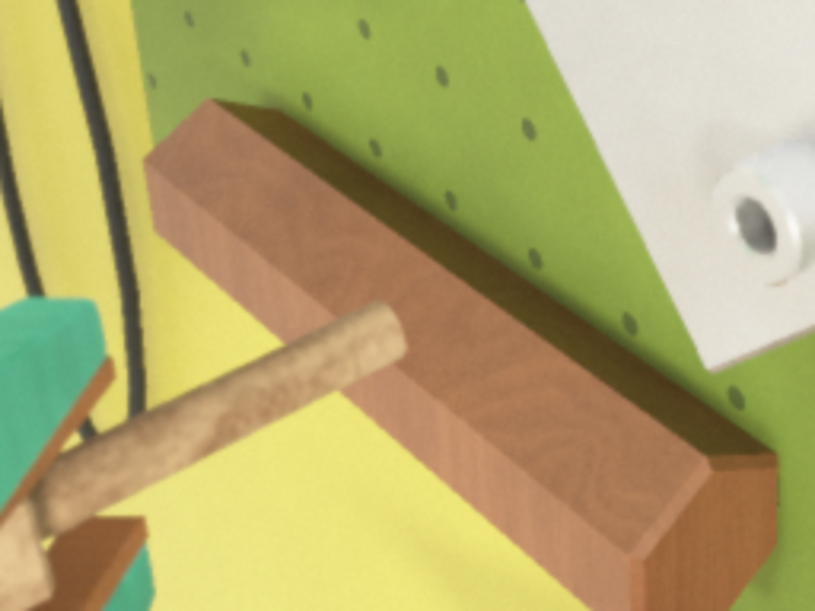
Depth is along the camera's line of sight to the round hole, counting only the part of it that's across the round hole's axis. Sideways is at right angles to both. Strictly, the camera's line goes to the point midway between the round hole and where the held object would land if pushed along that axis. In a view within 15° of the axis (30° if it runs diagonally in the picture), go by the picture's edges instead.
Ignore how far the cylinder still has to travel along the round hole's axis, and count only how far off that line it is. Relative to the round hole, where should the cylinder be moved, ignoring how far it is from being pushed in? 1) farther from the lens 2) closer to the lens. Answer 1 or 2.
2
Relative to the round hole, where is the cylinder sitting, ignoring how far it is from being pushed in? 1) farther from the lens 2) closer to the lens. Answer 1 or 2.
1
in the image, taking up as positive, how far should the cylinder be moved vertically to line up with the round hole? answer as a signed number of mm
-6 mm
